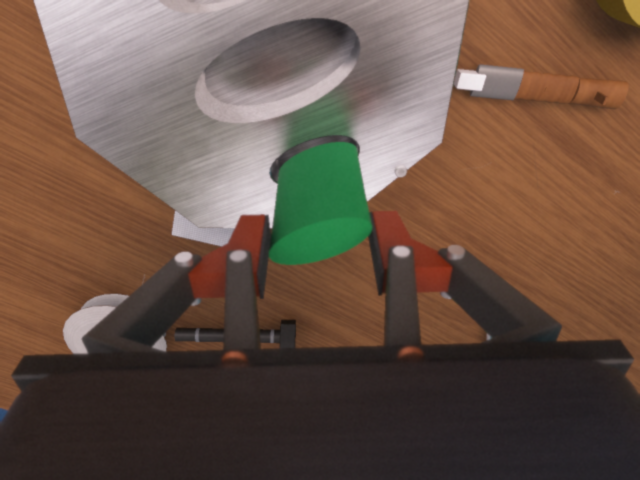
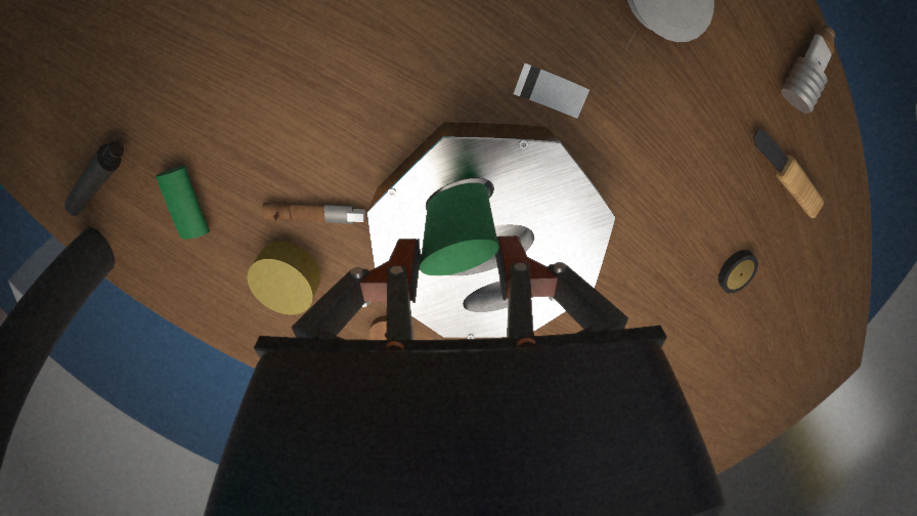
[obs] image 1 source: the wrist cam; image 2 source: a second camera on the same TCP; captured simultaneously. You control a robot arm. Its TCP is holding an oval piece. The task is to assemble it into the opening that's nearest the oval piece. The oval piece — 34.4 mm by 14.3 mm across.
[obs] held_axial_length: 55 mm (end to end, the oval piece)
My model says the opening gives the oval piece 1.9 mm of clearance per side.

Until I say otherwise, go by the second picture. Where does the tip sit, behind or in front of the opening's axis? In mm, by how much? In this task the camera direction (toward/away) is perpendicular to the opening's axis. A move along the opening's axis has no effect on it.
in front, 0.1 mm

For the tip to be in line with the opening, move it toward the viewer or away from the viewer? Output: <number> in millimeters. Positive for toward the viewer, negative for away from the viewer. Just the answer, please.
-0.1

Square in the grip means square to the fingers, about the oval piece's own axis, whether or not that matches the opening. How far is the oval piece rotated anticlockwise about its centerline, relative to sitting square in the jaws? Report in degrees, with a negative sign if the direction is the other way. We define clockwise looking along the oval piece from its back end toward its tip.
20

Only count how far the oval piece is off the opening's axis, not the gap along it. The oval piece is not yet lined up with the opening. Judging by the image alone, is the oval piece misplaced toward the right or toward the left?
Toward the left

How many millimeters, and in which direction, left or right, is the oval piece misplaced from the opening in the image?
1.4 mm, left
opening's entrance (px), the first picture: (314, 161)
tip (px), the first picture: (317, 162)
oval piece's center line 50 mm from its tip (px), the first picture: (319, 232)
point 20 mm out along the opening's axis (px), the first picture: (314, 185)
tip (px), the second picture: (456, 198)
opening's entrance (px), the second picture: (459, 197)
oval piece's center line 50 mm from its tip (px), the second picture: (458, 250)
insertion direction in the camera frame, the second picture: [-0.02, -0.59, 0.81]
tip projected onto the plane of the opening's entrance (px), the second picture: (456, 197)
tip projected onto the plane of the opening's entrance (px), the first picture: (317, 162)
